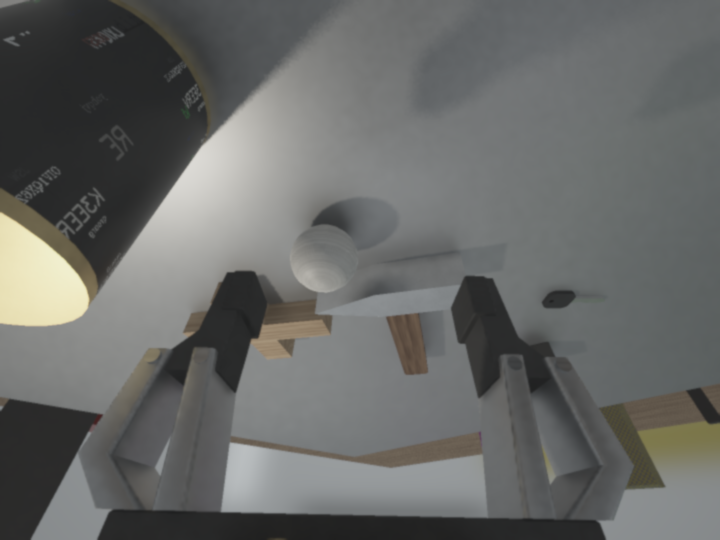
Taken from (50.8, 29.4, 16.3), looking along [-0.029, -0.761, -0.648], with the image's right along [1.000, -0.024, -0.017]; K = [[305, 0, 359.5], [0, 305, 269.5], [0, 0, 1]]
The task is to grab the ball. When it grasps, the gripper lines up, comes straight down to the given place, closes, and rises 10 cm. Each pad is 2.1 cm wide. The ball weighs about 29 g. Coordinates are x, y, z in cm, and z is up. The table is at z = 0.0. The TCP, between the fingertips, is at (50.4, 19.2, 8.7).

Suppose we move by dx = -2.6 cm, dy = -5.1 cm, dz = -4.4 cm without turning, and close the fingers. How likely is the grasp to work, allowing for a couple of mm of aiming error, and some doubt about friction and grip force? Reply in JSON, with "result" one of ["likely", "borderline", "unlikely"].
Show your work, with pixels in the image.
Open fingertips: (258, 281) and (385, 283)
Their height above the table: 4.2 cm
Way in: clear.
The fingers overlap it by 0.3 cm from their tips.
They meet a corner or a slope.
That's too steep for friction to hold.
Answer: {"result": "unlikely"}

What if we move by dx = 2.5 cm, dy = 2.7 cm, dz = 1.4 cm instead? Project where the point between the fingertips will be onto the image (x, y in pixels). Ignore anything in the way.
(436, 275)

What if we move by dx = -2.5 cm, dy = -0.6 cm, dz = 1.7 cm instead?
(297, 335)

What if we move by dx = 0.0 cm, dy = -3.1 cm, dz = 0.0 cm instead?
(361, 327)

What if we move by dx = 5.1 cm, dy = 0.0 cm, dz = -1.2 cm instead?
(476, 267)

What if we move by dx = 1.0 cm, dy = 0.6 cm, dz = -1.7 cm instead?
(382, 251)

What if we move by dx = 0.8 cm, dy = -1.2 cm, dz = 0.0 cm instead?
(377, 306)

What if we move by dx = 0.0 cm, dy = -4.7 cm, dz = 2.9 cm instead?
(360, 398)
